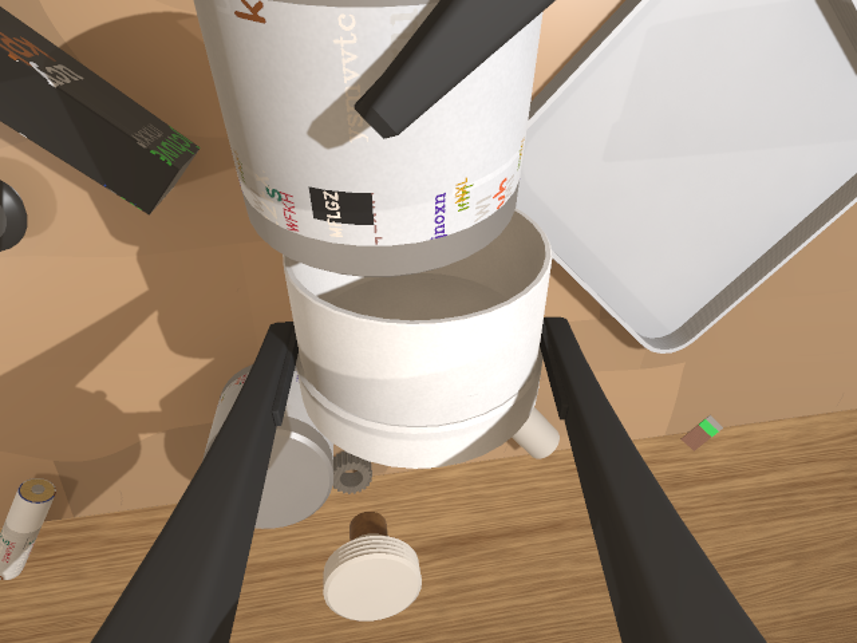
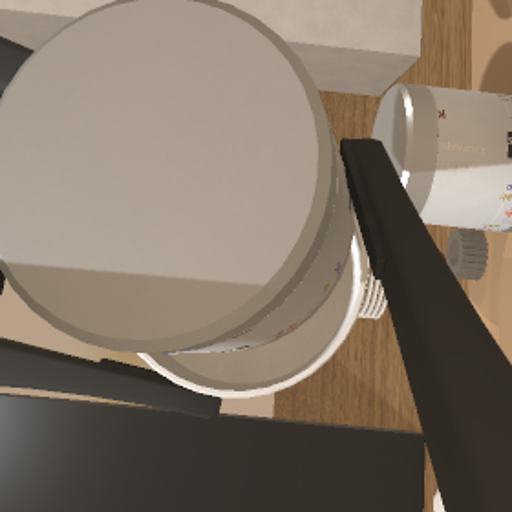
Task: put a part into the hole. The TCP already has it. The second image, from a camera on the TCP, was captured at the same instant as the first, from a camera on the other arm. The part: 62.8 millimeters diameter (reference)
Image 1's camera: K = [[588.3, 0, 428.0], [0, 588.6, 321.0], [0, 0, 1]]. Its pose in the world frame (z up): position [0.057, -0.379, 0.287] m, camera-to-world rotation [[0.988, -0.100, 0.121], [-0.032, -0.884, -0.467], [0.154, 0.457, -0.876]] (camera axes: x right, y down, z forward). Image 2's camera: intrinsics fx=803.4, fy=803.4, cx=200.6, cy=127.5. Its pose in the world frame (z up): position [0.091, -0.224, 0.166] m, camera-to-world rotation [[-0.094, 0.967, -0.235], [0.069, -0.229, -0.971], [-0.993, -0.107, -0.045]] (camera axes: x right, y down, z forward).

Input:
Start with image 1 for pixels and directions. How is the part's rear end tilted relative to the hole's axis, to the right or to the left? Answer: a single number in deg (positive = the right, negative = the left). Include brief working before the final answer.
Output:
Leading end at (383, 195)
30 mm back along its center line: (376, 68)
If it were straight, that would be at (375, 61)
The difference has a component of 1.0 px to the right
At about 4.92 px/mm, that's 1.0 / 4.92 = 0.2 mm
Its rear end leans asin(0.2 / 30) = 0° that way
Final answer: 0
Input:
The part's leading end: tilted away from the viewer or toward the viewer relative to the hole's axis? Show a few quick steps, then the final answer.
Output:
If it were straight, the part would be seen about 64° from end-on
It's seen about 57° from end-on
Its rear end leans 64 - 57 = 7° toward the viewer, so its leading end points away from the viewer
Final answer: Away
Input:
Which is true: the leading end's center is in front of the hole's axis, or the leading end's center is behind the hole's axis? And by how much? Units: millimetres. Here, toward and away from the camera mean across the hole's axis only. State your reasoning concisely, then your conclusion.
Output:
Leading end at (383, 195), hole at (417, 243)
Gap along the axis ≈ 15.0 mm
Pushed straight in, it lands at (386, 250)
Its miss has a component of 5.9 px toward the viewer
Scale that way ≈ 2.0 px/mm
Offset = 5.9 / 2.0 = 3.0 mm
Final answer: In front, 3.0 mm
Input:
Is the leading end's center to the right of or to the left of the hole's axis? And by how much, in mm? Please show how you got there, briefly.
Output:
Leading end at (383, 195), hole at (417, 243)
Gap along the axis ≈ 15.0 mm
Pushed straight in, it lands at (386, 250)
Its miss has a component of 31.5 px to the left
Scale that way ≈ 3.92 px/mm
Offset = 31.5 / 3.92 = 8.0 mm
Final answer: Left, 8.0 mm
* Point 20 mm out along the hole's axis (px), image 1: (416, 169)
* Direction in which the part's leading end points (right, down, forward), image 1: [-0.01, 0.70, 0.71]
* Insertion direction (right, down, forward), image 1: [0.00, 0.79, 0.61]
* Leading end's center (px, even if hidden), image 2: (223, 218)
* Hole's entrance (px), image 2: (233, 258)
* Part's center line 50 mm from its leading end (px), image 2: (166, 176)
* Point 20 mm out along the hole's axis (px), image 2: (228, 251)
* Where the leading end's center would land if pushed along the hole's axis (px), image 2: (228, 226)
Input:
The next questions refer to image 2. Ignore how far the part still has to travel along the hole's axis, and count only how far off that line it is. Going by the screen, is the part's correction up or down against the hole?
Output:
The correction is down on the screen.
